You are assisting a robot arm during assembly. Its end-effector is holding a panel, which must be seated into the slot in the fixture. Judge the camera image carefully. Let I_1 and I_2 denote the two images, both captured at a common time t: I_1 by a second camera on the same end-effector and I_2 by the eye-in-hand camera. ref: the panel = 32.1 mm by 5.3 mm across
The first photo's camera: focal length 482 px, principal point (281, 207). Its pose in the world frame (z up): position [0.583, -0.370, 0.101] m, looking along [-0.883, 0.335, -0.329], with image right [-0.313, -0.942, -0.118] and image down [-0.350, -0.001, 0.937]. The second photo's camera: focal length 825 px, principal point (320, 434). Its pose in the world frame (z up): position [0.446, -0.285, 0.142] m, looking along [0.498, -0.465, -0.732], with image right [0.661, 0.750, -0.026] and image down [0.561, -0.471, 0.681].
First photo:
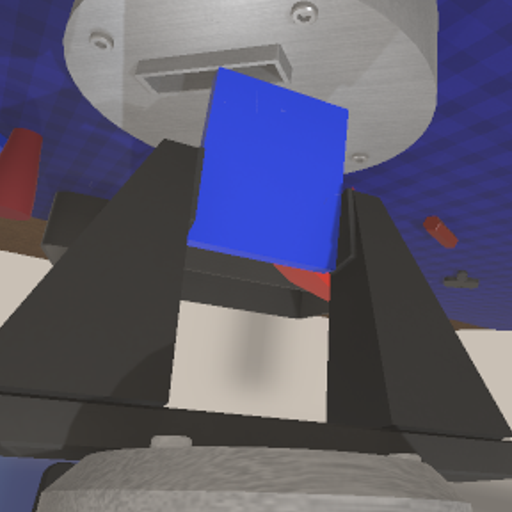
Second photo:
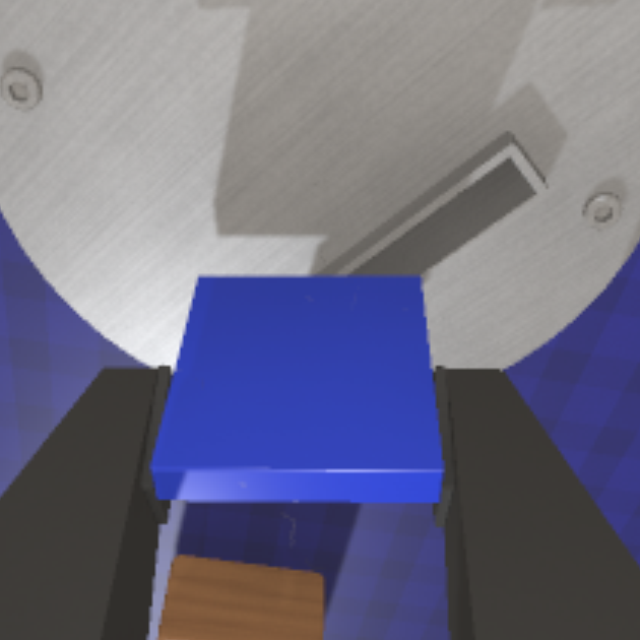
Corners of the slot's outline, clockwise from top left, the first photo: (142, 78), (273, 64), (283, 82), (157, 93)
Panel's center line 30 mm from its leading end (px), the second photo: (300, 429)
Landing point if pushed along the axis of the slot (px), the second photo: (309, 285)
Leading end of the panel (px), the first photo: (282, 93)
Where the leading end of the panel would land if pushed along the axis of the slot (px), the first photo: (283, 88)
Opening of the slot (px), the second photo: (421, 249)
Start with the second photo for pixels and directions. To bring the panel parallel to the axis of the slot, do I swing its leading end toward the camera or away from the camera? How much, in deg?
0 degrees
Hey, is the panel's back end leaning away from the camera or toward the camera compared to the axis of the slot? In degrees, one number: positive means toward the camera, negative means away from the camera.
0
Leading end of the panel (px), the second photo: (309, 291)
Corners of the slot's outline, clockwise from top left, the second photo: (316, 298), (509, 157), (537, 194), (346, 327)
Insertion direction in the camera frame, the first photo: [0.12, -0.94, 0.33]
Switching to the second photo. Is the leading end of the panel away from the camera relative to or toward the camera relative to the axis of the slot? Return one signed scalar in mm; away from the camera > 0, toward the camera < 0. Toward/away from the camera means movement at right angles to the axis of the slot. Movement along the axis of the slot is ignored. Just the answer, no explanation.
5
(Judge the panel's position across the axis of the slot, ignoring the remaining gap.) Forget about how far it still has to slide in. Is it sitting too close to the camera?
No
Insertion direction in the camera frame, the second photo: [0.03, -0.68, 0.73]
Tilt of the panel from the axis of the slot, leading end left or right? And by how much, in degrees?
0 degrees
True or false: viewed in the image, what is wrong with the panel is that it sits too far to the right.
False
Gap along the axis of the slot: 1 mm
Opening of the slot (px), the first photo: (211, 80)
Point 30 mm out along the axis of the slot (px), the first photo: (187, 199)
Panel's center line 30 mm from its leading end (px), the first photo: (266, 215)
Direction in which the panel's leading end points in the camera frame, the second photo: [0.03, -0.68, 0.73]
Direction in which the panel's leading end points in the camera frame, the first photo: [0.12, -0.94, 0.33]
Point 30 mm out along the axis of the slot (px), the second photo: (437, 383)
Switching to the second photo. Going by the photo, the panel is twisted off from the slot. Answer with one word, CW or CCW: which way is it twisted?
CW
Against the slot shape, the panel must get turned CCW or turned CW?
CCW
